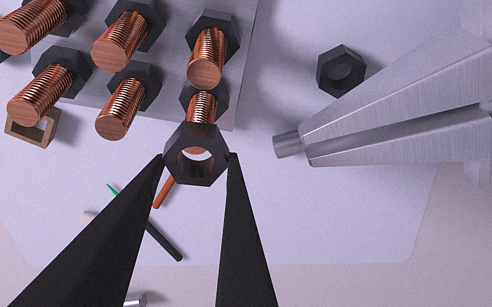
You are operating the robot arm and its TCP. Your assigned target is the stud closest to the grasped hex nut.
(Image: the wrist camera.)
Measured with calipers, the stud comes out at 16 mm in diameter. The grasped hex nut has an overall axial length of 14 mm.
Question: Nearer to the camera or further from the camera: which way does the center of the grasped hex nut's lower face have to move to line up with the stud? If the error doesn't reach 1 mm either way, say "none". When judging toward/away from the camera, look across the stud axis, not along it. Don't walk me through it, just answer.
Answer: Further
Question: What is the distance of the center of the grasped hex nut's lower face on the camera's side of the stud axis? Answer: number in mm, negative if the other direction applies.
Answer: 7.0
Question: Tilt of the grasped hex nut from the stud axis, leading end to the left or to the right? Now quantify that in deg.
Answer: Left, 2.4°
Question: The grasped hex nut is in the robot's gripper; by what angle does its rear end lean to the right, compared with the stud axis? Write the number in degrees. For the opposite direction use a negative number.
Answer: 2.4
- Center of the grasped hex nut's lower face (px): (197, 145)
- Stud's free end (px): (194, 143)
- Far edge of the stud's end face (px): (191, 154)
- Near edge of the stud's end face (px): (196, 131)
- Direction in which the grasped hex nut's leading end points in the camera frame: [-0.03, -0.55, 0.83]
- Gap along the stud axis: 11.4 mm
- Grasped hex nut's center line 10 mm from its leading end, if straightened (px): (194, 158)
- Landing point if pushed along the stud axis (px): (200, 132)
